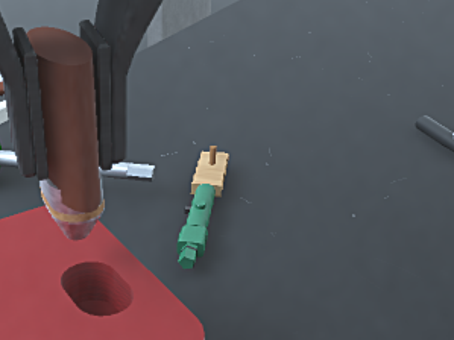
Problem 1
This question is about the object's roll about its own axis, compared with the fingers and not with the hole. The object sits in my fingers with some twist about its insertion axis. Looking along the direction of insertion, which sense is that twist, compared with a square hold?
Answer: Counterclockwise

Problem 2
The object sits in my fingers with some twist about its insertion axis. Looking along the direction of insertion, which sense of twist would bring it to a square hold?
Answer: Clockwise

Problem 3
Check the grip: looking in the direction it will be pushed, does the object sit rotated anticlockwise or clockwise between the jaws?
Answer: It sits rotated anticlockwise between the jaws.

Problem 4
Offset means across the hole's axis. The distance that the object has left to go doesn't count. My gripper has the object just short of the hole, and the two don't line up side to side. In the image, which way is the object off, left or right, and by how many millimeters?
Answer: Left, 4 mm

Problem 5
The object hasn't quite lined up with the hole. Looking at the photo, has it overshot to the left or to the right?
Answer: It has overshot to the left.

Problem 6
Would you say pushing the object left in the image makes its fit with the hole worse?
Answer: Yes

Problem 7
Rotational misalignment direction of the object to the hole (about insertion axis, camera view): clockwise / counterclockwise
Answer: clockwise

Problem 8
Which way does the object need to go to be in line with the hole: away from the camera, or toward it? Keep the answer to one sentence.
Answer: It needs to go toward the camera.

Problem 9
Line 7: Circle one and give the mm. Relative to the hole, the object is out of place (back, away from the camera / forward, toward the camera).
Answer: Back, away from the camera, 9 mm

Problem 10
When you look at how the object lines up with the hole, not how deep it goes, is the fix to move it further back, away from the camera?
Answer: No
